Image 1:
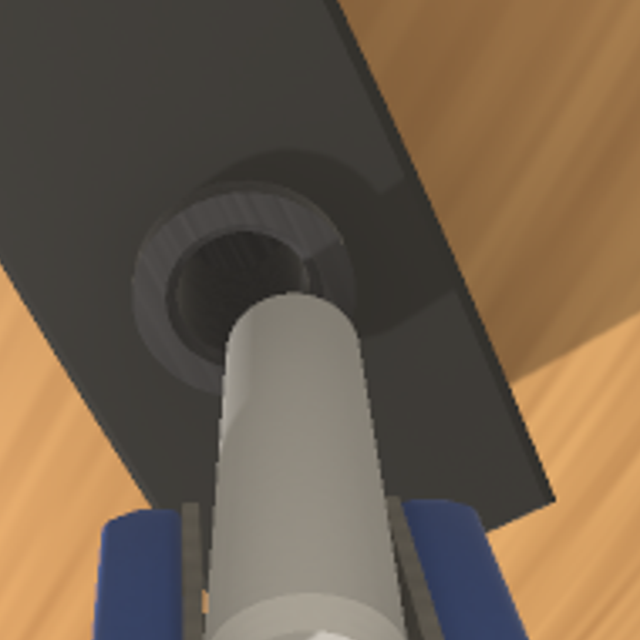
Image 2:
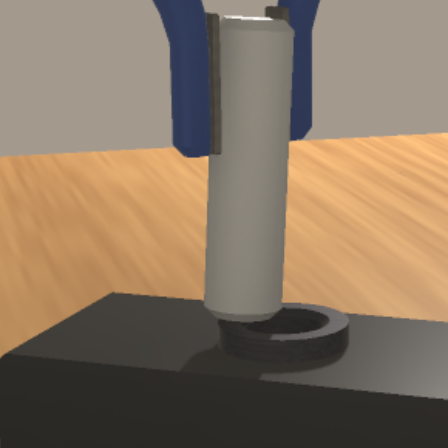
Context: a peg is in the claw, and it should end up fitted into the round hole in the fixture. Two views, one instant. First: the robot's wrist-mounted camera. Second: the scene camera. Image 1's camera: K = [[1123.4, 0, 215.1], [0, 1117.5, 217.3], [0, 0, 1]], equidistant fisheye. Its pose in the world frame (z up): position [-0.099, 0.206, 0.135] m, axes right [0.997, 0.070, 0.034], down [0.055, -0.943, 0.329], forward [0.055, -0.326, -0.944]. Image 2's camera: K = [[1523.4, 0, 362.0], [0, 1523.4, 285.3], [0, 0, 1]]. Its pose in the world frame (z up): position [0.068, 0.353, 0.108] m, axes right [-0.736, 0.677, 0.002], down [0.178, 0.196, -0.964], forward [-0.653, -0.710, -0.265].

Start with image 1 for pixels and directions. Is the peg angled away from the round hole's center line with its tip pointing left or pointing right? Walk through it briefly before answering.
Tip at (292, 347)
30 mm back along its center line: (300, 516)
If it were straight, that would be at (330, 516)
The difference has a component of 29.4 px left
At about 13.1 px/mm, that's 29.4 / 13.1 = 2.2 mm
Its back end leans asin(2.2 / 30) = 4° that way, so its tip points right
Answer: Right
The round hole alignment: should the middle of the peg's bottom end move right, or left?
Left
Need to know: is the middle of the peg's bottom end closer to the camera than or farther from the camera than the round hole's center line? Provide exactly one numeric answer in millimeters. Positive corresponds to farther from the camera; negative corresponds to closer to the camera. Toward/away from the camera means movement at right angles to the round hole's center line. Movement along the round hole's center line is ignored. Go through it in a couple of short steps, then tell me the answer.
Image 1: tip at (292, 347), round hole at (244, 298)
Image 2: tip at (242, 314), round hole at (283, 320)
Let g be the gap along the axis, d the offset away from image 1's camera, and s the offset to the right in image 1
s ≈ 3.8 mm
In image 1 it looks 5.6 mm out along the axis: 0.4 g + 0.92 d - 0.04 s = 5.6
In image 2 it looks 1.1 mm out along the axis: 0.96 g + 0.17 d - 0.23 s = 1.1
Solving: g = 1.0 mm, d = 5.8 mm
Answer: +5.8
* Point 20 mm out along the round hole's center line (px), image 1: (258, 393)
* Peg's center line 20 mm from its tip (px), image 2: (247, 198)
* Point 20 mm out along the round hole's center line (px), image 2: (282, 205)
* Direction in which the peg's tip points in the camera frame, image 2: [-0.05, 0.98, 0.21]
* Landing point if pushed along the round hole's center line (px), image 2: (242, 320)
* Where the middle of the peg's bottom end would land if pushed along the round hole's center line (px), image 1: (291, 342)
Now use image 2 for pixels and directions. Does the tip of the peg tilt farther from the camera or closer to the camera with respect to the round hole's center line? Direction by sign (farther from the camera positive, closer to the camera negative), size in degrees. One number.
-3
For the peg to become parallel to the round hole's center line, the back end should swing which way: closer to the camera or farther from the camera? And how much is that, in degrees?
3° closer
